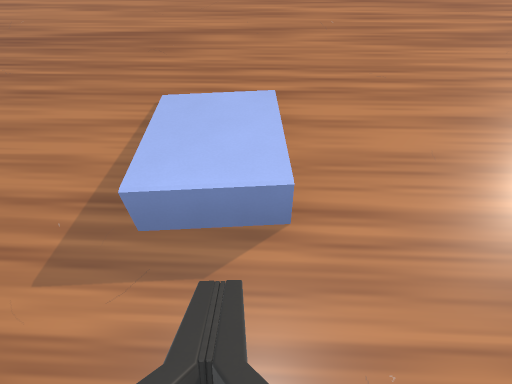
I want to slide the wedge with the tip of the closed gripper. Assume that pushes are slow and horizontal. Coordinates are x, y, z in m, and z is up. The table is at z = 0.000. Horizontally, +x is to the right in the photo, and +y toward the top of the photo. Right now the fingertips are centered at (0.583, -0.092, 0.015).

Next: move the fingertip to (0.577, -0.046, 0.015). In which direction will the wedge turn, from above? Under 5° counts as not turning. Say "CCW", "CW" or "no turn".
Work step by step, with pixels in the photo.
The push goes from (222, 318) to (213, 184).
In the photo, it goes mostly up.
The center of mass is at (214, 156). Projected to the push's height, it's at (212, 143).
The push's line passes through the center of mass.
Pushing up, through the center of mass, slides it with almost no turn.
Answer: no turn

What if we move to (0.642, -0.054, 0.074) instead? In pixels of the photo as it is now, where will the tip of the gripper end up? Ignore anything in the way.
(500, 20)

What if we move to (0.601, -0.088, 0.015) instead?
(288, 301)

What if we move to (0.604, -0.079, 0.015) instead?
(296, 271)
